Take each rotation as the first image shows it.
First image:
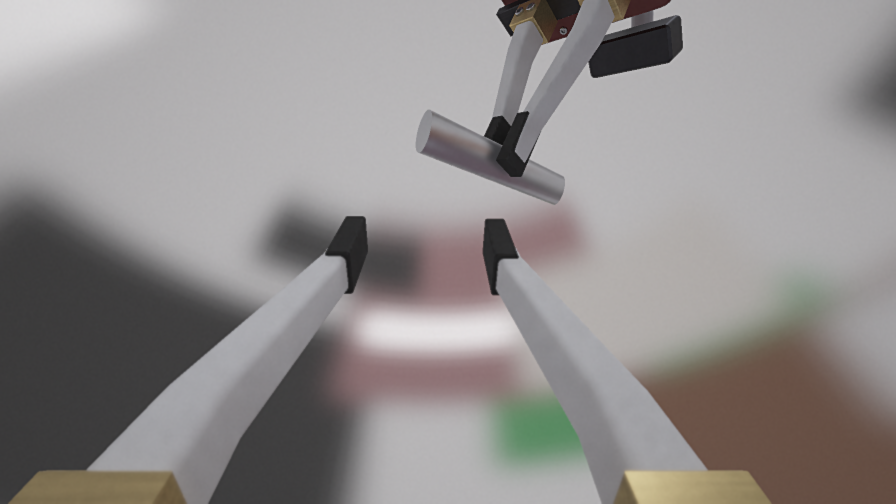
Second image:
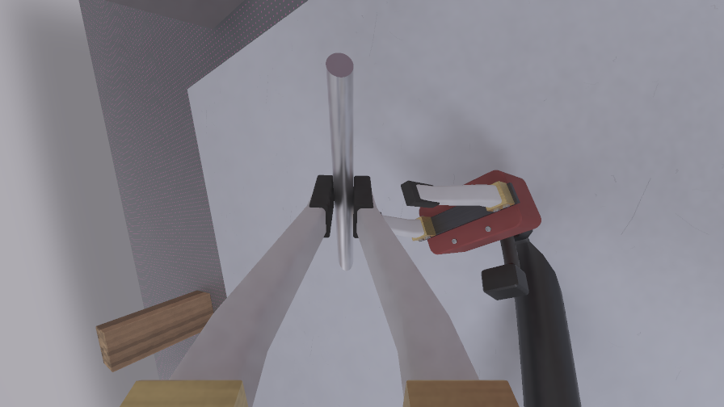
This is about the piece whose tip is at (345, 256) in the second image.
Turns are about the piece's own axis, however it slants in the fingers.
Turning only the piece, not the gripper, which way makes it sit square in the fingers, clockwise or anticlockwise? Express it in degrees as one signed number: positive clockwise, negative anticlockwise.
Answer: -6

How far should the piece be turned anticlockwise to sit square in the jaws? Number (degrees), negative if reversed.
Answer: +6
